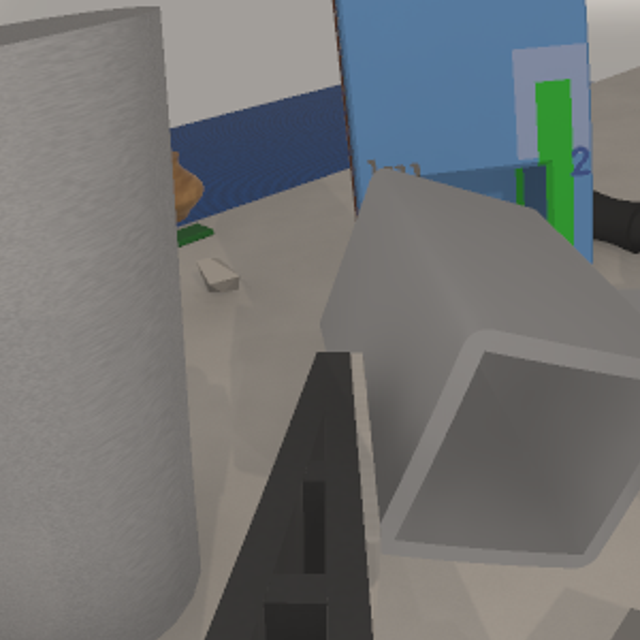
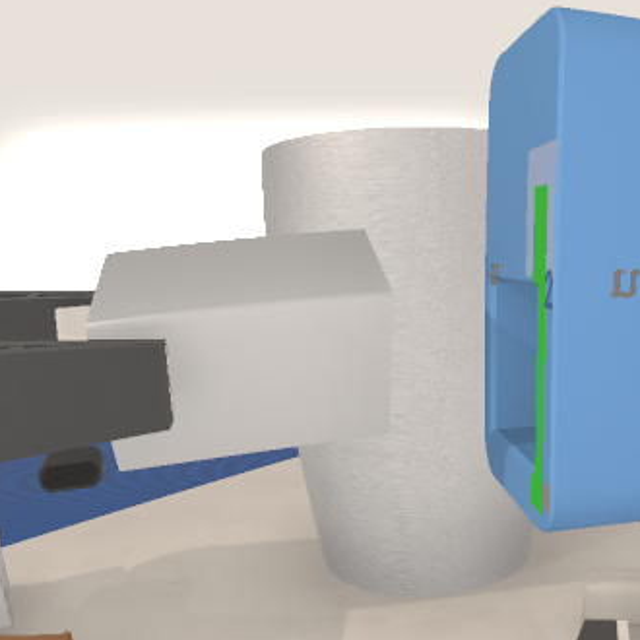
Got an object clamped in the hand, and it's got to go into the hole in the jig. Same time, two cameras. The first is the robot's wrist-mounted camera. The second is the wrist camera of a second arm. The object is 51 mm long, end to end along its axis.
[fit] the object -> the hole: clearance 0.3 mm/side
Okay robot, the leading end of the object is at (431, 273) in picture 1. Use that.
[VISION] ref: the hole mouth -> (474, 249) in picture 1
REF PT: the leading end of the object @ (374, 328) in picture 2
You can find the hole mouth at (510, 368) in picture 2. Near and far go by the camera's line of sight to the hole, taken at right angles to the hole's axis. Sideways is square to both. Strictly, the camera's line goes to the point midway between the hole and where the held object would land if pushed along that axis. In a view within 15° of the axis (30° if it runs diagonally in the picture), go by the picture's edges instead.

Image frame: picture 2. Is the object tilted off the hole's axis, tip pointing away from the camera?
yes
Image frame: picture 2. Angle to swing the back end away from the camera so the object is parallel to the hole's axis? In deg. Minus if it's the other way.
6
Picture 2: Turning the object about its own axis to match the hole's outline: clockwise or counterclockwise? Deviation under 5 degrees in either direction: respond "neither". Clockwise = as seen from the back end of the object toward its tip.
counterclockwise
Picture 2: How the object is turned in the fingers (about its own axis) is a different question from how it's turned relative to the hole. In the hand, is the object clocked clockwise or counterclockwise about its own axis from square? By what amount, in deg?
clockwise, 18 degrees
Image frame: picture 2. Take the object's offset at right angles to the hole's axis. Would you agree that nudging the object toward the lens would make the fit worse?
No
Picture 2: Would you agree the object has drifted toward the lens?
No
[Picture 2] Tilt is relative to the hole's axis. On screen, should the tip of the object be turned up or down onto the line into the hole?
down
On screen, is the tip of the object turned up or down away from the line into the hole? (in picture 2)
up
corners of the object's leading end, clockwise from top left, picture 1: (375, 164), (543, 211), (478, 365), (316, 332)
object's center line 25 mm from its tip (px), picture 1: (475, 350)
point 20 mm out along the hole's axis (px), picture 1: (495, 292)
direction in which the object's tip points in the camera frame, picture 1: [-0.11, -0.28, 0.95]
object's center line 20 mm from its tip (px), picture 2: (270, 339)
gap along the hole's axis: 24 mm
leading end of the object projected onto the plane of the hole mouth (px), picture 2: (495, 324)
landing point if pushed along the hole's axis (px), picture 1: (414, 223)
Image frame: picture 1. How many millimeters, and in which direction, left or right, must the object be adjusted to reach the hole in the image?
9 mm, right
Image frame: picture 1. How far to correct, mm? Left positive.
-9 mm
